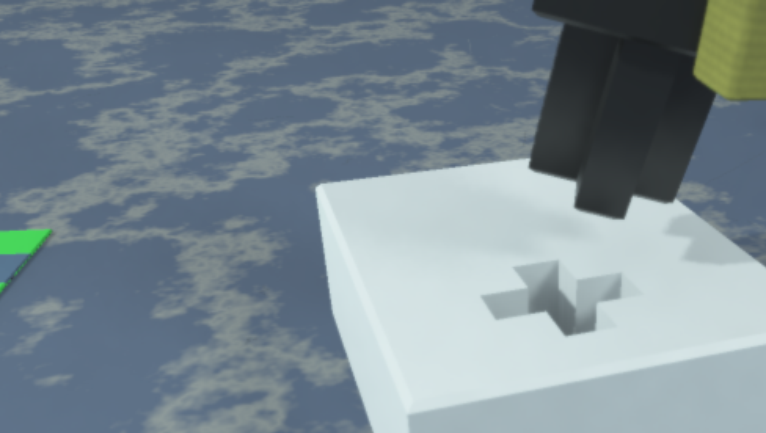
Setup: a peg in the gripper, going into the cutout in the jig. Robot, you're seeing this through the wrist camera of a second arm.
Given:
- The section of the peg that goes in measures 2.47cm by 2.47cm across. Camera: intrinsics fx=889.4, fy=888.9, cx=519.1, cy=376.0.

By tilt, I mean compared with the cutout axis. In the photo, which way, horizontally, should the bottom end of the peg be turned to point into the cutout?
Right

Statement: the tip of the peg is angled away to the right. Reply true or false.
false

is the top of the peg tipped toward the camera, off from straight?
yes

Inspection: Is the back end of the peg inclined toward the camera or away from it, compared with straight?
The back end is inclined 11° toward the camera.

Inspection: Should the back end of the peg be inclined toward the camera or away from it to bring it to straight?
The back end should be inclined 11° away from the camera.

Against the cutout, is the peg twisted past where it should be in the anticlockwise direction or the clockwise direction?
clockwise

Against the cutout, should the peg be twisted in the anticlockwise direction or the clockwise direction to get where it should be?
anticlockwise

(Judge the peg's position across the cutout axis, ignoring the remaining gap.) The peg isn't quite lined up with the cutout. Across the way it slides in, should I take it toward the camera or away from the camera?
toward

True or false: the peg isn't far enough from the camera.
False

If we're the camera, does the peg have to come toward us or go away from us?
toward us

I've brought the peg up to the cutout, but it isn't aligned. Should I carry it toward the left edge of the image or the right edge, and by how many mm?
The left edge, 5.7 mm
